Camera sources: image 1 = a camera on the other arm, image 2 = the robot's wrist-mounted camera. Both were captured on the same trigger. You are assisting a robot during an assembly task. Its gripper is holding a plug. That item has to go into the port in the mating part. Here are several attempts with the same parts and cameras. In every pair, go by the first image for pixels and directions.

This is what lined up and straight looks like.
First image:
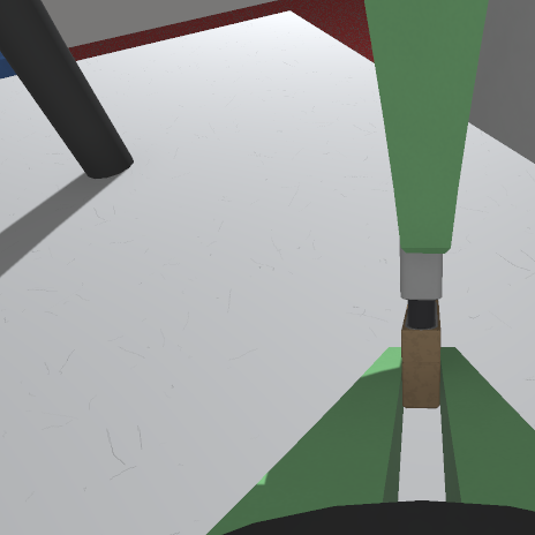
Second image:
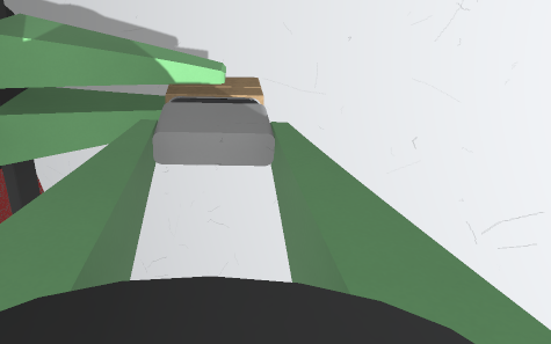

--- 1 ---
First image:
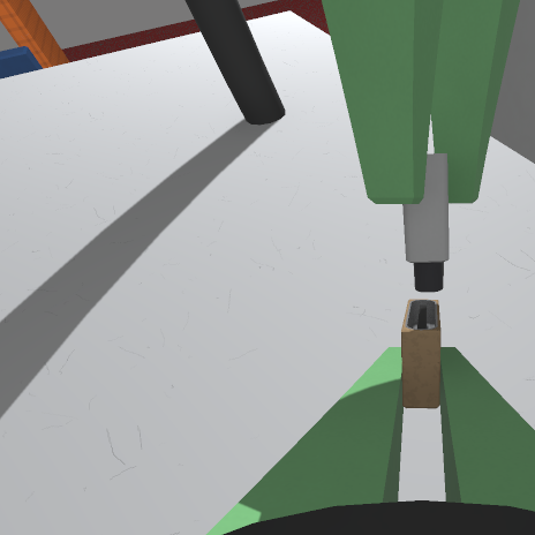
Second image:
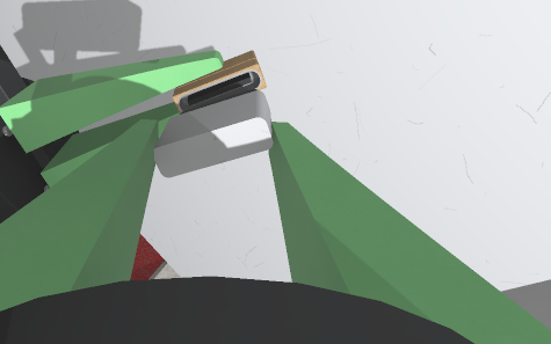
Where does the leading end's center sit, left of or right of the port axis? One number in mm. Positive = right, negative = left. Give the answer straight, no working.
2.5
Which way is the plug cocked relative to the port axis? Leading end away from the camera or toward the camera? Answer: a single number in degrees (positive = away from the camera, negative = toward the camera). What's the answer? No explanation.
4
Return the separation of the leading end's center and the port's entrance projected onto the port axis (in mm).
11.6

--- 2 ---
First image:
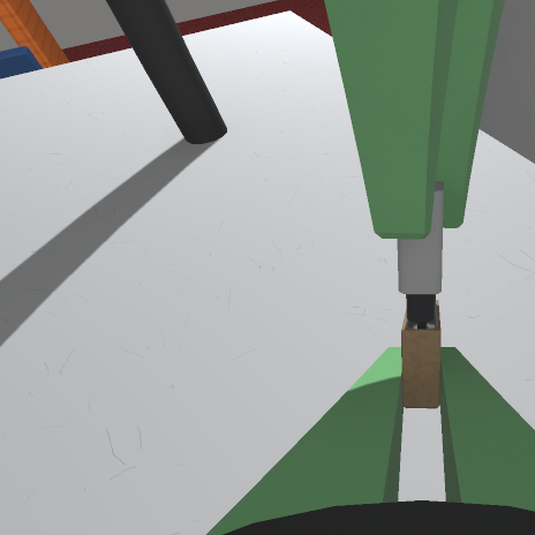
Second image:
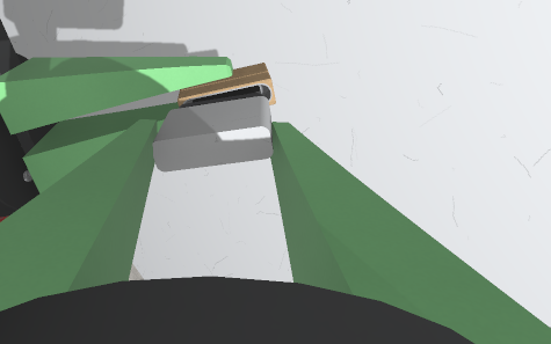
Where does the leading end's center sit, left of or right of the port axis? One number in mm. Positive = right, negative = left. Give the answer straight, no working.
0.2
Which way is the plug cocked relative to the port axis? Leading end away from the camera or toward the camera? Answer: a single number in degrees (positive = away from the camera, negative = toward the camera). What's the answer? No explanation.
6
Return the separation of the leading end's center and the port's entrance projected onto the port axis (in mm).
4.1

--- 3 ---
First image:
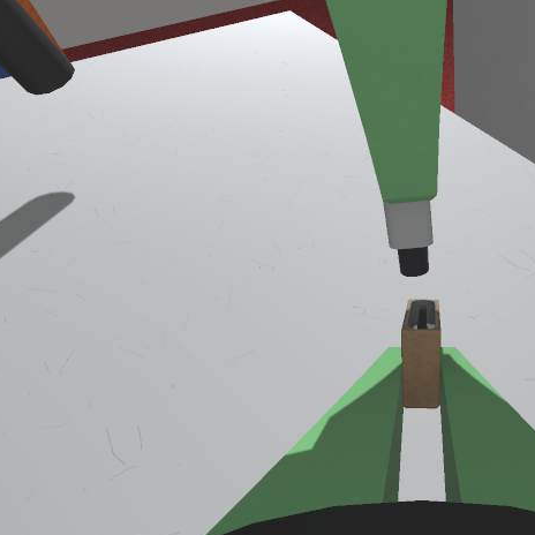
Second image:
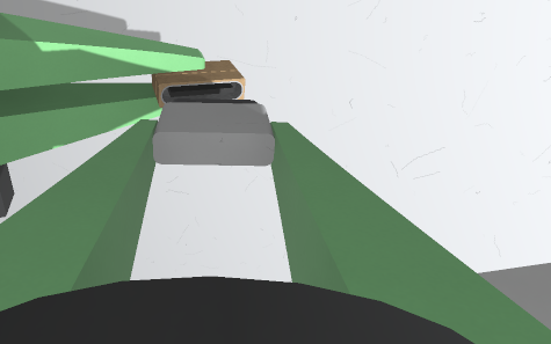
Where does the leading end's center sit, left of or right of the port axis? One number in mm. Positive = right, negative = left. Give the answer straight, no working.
-2.2
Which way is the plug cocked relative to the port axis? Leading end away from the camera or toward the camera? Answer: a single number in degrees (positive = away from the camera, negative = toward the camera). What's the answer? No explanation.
16
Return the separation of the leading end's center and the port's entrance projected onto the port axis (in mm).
18.8

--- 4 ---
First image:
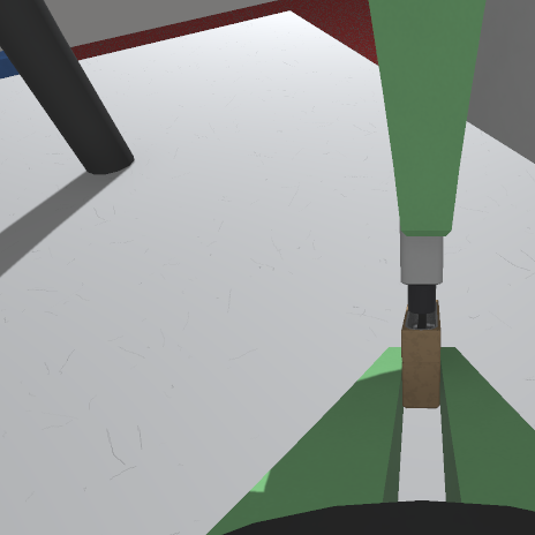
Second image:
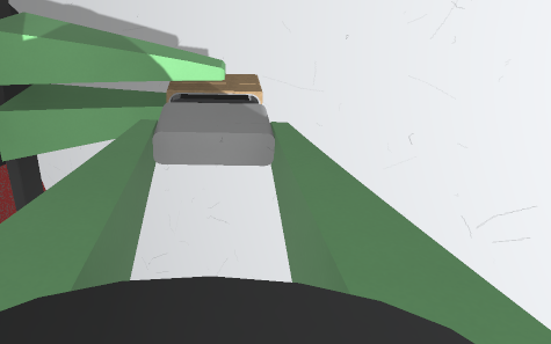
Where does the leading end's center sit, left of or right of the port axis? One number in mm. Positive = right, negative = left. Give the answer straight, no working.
0.1
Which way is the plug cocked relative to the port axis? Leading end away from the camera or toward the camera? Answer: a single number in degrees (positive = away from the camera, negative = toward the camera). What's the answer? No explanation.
0
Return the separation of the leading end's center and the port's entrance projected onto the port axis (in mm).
4.2
